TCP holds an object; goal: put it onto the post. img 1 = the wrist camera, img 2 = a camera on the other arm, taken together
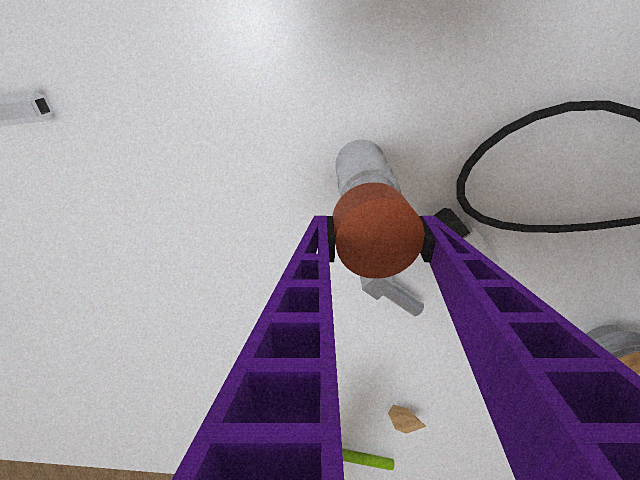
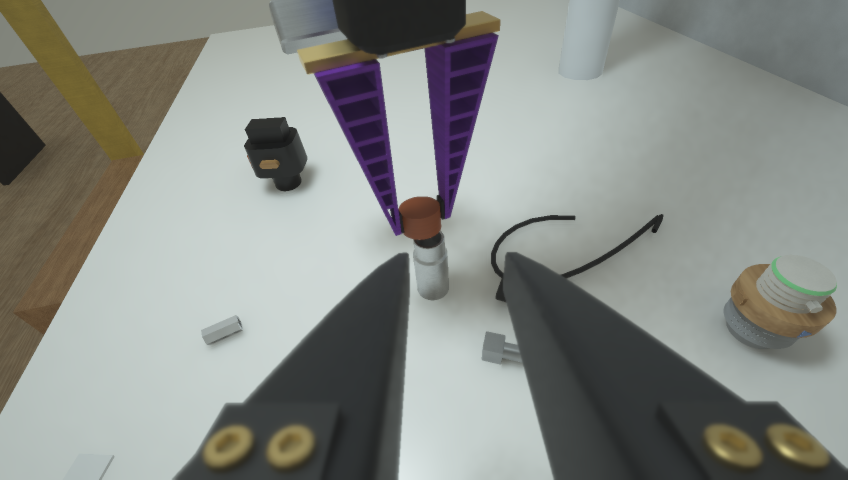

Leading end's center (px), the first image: [370, 219]
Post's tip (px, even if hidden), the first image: [376, 216]
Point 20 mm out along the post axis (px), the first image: [384, 243]
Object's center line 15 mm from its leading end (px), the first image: [378, 236]
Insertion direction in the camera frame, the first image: [0.00, -0.53, 0.85]
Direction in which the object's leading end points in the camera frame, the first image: [-0.03, -0.42, 0.91]
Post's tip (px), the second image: [428, 237]
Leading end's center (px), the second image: [421, 227]
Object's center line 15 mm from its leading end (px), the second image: [419, 210]
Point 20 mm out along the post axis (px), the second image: [426, 217]
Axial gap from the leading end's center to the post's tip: 8.7 mm
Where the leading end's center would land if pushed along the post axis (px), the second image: [422, 236]
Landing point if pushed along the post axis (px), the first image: [367, 209]
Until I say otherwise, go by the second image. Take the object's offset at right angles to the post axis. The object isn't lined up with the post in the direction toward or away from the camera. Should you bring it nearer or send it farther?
Nearer
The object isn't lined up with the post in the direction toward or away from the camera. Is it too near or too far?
Too far
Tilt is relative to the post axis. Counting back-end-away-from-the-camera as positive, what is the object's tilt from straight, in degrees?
7 degrees
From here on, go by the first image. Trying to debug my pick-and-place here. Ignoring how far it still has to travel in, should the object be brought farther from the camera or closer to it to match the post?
Farther
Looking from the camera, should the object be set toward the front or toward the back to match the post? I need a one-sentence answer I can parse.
It should be set toward the back.
